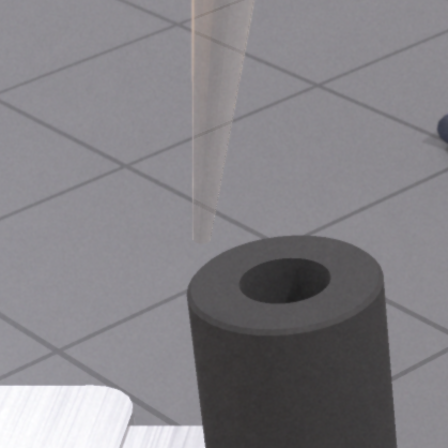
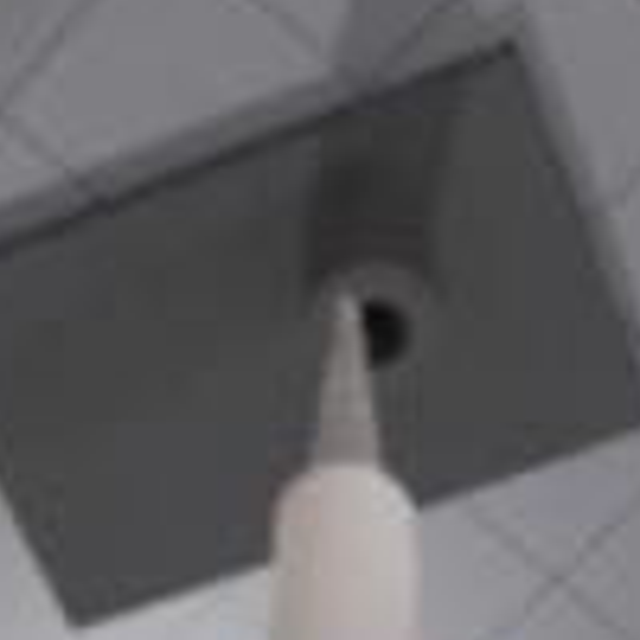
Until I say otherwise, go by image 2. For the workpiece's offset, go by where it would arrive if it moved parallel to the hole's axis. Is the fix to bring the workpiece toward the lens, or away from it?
Away from the lens, 6.5 mm.
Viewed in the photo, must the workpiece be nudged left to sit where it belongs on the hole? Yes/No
No
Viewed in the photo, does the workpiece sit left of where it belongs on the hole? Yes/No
Yes
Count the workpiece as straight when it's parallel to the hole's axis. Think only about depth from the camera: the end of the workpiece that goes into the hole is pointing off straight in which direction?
Toward the camera
